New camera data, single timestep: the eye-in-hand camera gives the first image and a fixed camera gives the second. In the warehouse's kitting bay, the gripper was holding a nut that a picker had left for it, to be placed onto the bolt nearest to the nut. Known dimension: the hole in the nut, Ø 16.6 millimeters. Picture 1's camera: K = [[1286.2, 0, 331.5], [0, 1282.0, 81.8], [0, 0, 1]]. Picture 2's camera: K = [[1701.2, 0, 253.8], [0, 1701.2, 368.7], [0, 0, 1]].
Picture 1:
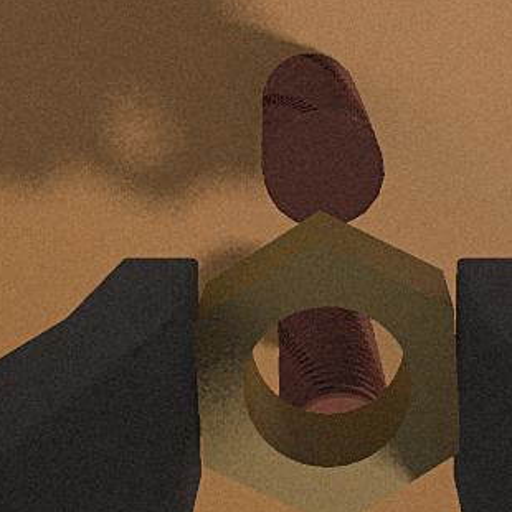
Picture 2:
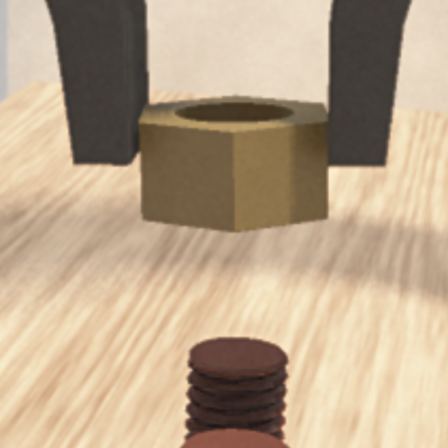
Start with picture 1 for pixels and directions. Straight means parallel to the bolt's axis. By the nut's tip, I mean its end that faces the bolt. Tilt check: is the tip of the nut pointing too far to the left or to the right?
right
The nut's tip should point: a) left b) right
a
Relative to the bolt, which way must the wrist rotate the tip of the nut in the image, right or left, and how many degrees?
Left, 3 degrees
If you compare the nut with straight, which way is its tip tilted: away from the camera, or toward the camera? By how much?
Away from the camera, 2 degrees
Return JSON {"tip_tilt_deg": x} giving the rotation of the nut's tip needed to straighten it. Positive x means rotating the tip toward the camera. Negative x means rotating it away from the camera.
{"tip_tilt_deg": 2}
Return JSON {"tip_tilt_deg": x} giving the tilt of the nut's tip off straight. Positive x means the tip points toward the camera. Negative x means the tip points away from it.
{"tip_tilt_deg": -2}
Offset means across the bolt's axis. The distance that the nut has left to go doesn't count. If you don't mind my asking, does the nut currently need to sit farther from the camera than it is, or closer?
closer
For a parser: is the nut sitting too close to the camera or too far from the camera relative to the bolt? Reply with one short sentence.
It is too far from the camera.
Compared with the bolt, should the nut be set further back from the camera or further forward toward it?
Further forward
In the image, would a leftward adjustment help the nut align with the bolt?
No
